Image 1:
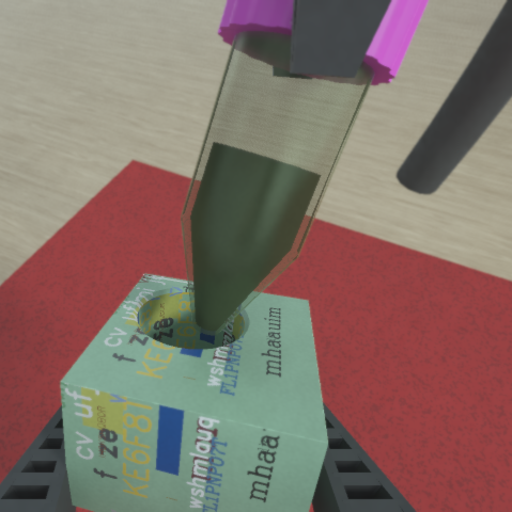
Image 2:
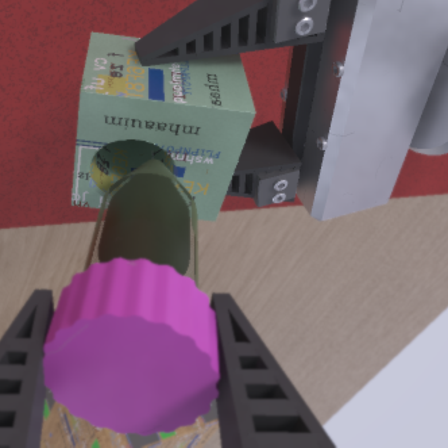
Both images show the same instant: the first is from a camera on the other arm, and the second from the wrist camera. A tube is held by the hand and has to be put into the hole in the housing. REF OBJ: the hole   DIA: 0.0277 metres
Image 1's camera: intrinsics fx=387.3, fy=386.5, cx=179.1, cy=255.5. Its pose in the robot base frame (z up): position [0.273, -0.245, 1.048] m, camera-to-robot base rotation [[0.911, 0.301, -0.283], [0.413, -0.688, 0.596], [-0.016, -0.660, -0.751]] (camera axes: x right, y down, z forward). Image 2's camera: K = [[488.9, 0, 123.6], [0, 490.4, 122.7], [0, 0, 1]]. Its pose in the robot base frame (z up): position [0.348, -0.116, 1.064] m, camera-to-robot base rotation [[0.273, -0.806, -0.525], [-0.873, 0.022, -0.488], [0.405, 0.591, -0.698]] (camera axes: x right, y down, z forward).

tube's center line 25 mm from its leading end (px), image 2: (148, 216)
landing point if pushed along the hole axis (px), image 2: (154, 165)
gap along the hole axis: 1.3 mm
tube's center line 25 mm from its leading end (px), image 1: (240, 229)
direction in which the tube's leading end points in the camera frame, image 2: [0.12, -0.45, 0.89]

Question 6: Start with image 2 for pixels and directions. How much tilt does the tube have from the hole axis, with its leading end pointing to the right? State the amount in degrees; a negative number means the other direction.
4
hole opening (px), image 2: (131, 173)
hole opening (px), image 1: (191, 314)
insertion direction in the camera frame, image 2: [0.04, -0.63, 0.78]

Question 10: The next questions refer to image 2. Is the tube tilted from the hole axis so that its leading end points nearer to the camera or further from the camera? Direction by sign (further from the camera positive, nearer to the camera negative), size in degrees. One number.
12

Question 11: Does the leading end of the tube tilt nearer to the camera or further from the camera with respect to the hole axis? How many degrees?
12° further
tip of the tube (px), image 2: (154, 168)
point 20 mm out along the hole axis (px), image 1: (197, 241)
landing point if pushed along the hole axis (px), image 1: (205, 331)

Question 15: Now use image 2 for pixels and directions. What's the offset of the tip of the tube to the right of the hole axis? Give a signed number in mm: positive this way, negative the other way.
7.2

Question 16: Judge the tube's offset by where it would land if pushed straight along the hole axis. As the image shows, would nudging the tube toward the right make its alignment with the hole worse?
Yes
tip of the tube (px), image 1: (205, 327)

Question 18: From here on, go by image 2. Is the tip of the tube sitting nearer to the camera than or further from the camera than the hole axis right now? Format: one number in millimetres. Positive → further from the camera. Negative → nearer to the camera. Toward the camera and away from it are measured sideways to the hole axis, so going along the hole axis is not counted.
-3.9

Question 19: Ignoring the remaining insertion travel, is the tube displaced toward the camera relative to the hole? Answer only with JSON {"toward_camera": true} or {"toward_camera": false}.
{"toward_camera": true}

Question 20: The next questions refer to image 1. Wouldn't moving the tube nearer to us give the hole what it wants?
No

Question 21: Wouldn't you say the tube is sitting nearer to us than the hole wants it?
Yes

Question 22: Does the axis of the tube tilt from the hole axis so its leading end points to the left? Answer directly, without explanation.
yes

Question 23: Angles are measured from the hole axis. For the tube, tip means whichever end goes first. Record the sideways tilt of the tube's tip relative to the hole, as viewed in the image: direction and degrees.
Left, 12°
